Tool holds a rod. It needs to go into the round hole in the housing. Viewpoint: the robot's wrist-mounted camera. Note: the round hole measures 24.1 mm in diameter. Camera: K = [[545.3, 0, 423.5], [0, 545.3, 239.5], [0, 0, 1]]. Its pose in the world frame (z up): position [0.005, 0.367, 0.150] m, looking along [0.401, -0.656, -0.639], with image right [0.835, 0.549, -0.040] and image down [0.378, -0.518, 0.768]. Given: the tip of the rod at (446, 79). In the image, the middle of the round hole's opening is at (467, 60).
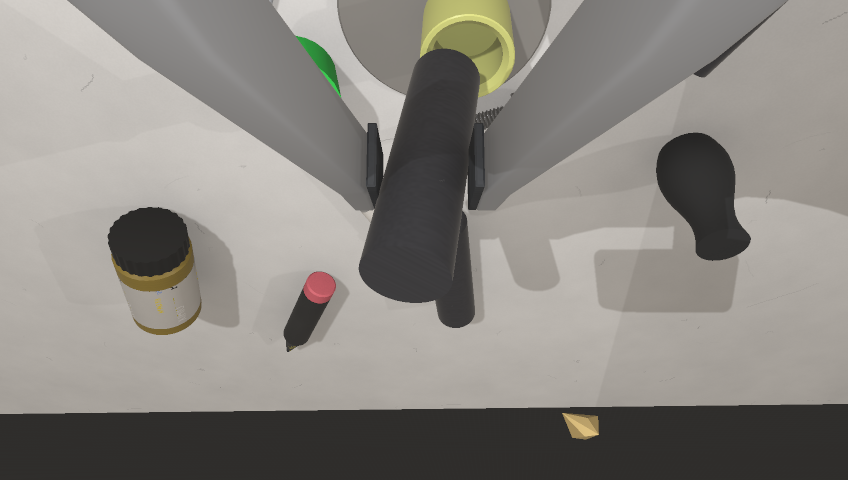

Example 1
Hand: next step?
Swing the rod's back end 6° right, pivoting on its tip. Move the rod 7.2 mm right and 5.4 mm toward the camera. Then push it straight in.
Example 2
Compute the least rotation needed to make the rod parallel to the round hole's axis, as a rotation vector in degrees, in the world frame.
[-3, 5, 0]
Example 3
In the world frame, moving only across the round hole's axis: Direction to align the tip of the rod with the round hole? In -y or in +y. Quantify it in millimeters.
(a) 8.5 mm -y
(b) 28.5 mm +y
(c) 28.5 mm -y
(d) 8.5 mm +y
d
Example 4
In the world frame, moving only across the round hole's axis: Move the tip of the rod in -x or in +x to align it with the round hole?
+x
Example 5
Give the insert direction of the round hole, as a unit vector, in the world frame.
[0.00, 0.00, -1.00]
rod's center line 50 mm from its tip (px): (424, 181)
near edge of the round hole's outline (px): (467, 26)
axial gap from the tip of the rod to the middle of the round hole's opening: 3.1 mm
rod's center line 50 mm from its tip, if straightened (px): (443, 181)
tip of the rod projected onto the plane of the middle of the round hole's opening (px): (446, 74)
